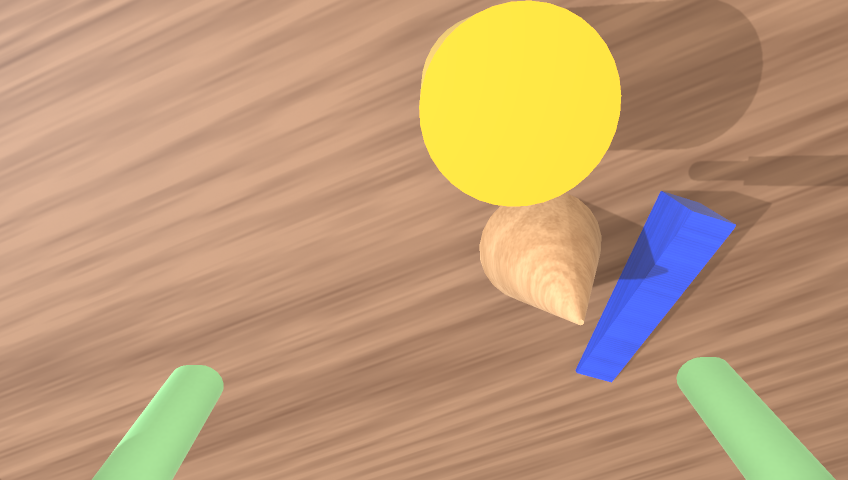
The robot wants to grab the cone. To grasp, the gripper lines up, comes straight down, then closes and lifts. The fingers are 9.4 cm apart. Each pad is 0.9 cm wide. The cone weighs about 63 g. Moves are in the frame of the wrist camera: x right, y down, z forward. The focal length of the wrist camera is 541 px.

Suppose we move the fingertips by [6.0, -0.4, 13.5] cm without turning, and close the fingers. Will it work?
Yes.

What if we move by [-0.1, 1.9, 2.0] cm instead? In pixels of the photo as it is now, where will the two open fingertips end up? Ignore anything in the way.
[248, 440] and [632, 434]

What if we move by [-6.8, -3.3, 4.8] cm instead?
[54, 229] and [370, 224]

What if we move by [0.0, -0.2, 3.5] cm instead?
[271, 342] and [617, 336]

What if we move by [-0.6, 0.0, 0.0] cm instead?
[196, 382] and [649, 376]

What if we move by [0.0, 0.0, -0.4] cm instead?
[217, 387] and [684, 380]

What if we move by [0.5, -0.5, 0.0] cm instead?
[246, 359] and [699, 352]

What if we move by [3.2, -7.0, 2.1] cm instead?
[382, 77] and [764, 69]
